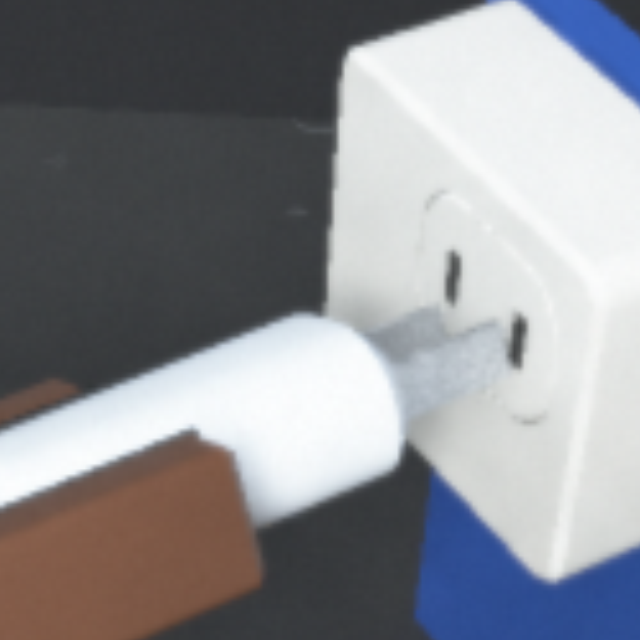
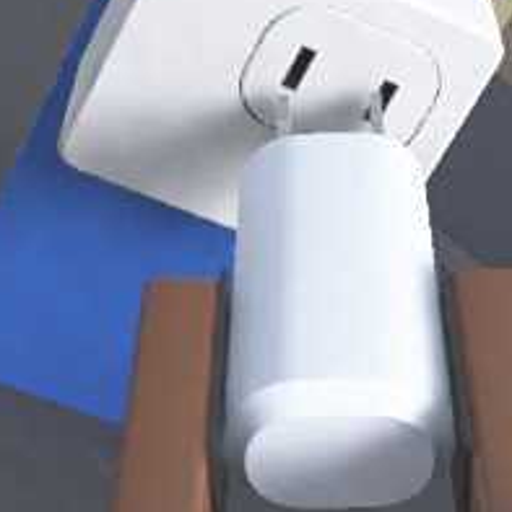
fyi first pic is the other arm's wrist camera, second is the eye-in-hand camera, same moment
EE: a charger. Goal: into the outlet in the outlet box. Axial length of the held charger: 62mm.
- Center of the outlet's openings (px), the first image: (485, 309)
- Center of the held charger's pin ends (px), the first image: (473, 338)
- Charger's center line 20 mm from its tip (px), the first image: (324, 400)
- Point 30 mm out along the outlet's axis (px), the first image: (255, 396)
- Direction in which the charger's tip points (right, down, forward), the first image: [0.84, -0.40, 0.37]
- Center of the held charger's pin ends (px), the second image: (329, 110)
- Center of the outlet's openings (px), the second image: (339, 85)
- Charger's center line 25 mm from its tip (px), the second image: (332, 225)
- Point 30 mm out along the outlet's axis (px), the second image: (346, 218)
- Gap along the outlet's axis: 1.2 mm
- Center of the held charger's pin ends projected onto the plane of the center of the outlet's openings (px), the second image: (329, 105)
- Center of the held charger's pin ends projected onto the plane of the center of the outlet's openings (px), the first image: (482, 334)
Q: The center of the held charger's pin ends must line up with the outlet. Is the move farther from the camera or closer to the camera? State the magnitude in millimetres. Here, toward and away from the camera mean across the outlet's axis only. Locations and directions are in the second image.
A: 3.2 mm closer
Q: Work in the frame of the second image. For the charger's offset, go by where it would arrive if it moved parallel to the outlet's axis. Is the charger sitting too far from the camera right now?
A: Yes
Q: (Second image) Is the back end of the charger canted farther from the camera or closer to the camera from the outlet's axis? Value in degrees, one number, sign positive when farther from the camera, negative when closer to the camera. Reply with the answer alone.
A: +2
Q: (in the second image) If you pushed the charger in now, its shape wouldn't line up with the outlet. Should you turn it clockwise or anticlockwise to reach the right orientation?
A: Turn it clockwise.
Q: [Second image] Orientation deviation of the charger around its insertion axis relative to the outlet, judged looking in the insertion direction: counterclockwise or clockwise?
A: counterclockwise
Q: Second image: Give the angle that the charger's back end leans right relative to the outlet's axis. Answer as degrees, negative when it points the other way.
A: 0
